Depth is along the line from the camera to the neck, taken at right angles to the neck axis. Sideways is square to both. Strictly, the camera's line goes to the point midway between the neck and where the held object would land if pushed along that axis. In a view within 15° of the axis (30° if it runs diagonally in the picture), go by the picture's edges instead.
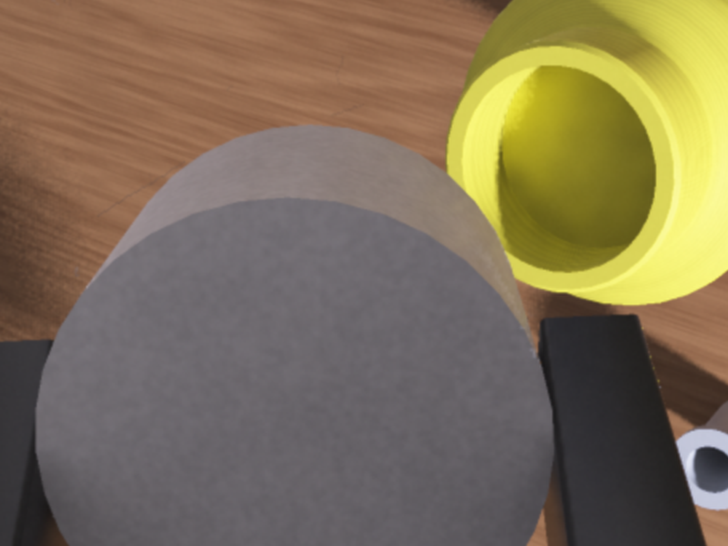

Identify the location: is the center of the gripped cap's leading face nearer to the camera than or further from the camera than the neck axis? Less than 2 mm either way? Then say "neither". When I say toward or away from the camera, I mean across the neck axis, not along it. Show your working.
Leading end at (315, 329), neck at (555, 171)
Gap along the axis ≈ 53.9 mm
Pushed straight on, it lands at (555, 190)
Its miss has a component of 9.6 px further from the camera
Scale that way ≈ 7.43 px/mm
Offset = 9.6 / 7.43 = 1.3 mm
=> neither

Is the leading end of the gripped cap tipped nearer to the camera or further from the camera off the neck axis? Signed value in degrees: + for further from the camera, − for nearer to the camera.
+27

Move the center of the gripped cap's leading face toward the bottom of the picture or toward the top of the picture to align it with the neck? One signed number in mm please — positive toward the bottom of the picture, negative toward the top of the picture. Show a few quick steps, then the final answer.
Leading end at (315, 329), neck at (555, 171)
Gap along the axis ≈ 53.9 mm
Pushed straight on, it lands at (555, 190)
Its miss has a component of 16.3 px toward the bottom of the picture
Scale that way ≈ 8.22 px/mm
Offset = 16.3 / 8.22 = 2.0 mm
=> -2.0

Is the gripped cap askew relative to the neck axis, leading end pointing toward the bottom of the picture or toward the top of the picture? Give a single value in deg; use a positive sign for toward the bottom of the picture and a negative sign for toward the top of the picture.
-14
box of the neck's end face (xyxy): [447, 47, 673, 289]
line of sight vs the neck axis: 27°
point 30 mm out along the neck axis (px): (439, 235)
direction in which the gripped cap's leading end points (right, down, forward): [0.00, -0.37, 0.93]
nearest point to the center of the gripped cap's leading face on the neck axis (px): (314, 305)
